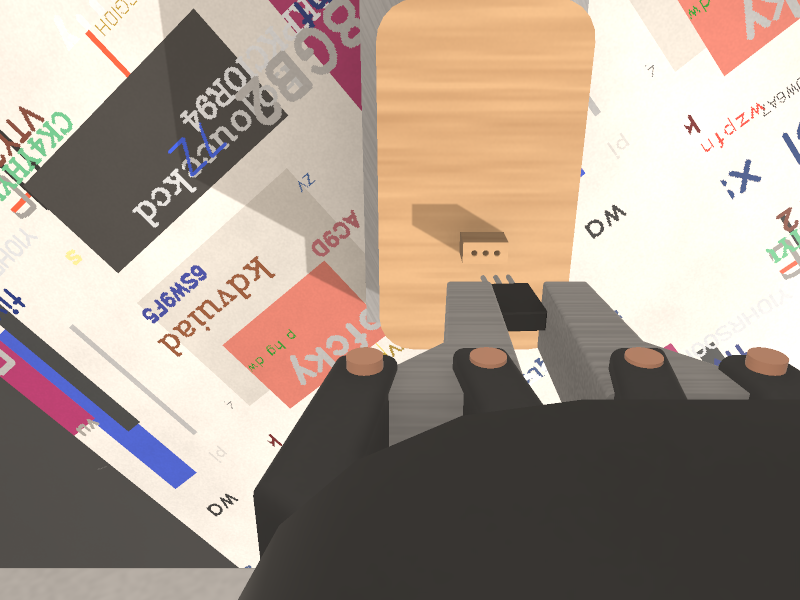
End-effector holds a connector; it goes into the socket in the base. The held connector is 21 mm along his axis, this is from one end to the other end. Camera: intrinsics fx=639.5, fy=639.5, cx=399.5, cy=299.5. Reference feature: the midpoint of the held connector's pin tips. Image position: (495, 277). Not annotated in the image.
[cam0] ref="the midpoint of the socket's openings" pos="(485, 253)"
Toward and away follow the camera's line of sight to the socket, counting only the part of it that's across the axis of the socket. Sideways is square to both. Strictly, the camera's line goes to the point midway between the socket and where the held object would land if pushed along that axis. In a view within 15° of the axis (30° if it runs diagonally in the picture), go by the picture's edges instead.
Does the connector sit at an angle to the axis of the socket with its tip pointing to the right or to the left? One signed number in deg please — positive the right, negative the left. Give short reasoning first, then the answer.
Tip at (495, 277)
20 mm back along its center line: (519, 319)
If it were straight, that would be at (511, 319)
The difference has a component of 7.6 px to the right
At about 5.98 px/mm, that's 7.6 / 5.98 = 1.3 mm
Its back end leans asin(1.3 / 20) = 4° that way, so its tip points to the left
Answer: -4
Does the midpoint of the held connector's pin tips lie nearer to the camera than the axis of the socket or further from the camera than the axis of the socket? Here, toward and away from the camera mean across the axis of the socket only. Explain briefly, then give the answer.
Tip at (495, 277), socket at (485, 253)
Gap along the axis ≈ 16.8 mm
Pushed straight in, it lands at (485, 249)
Its miss has a component of 3.1 px nearer to the camera
Scale that way ≈ 4.22 px/mm
Offset = 3.1 / 4.22 = 0.7 mm
Answer: nearer
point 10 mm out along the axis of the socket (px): (491, 268)
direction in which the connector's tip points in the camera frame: [-0.07, -0.39, 0.92]
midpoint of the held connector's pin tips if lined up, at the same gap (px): (495, 280)
